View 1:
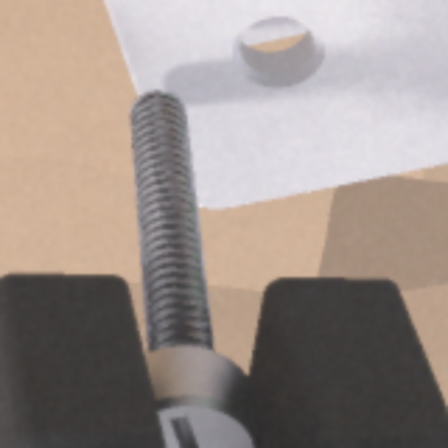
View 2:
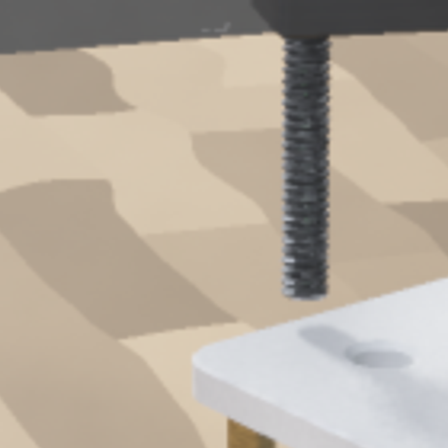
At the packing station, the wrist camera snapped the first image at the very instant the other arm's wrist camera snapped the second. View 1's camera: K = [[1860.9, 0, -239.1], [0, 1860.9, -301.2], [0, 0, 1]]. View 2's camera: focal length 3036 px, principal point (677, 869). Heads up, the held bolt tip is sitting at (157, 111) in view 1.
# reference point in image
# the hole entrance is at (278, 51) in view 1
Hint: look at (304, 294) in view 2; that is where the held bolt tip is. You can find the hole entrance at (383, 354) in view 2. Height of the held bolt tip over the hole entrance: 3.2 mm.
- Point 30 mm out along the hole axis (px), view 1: (340, 311)
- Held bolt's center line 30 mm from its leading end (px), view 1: (183, 374)
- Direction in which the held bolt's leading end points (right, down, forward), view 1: [0.13, -0.44, 0.89]
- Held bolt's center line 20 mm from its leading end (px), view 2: (306, 99)
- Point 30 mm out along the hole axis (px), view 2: (386, 58)
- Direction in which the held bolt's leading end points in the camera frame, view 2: [-0.07, 0.88, 0.48]
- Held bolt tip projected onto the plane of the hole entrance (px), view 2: (304, 323)
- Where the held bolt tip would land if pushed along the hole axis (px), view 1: (154, 87)
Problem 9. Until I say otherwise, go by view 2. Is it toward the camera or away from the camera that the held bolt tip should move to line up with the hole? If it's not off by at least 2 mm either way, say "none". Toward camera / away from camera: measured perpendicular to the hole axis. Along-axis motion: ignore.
Toward
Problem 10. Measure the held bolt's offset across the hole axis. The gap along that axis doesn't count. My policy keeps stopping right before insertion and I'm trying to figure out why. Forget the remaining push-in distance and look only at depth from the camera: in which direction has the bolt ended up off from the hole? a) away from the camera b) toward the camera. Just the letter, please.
a
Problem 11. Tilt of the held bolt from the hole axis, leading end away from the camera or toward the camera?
Toward
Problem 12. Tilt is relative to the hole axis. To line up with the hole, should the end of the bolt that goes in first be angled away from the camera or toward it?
away
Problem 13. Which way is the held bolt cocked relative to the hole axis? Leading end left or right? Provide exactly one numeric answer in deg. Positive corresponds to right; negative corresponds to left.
-1
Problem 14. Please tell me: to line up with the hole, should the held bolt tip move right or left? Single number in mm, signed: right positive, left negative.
7.9
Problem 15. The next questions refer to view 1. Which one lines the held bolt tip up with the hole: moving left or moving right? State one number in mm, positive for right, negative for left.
11.0
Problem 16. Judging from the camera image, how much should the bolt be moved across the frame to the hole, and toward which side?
11.0 mm toward the right
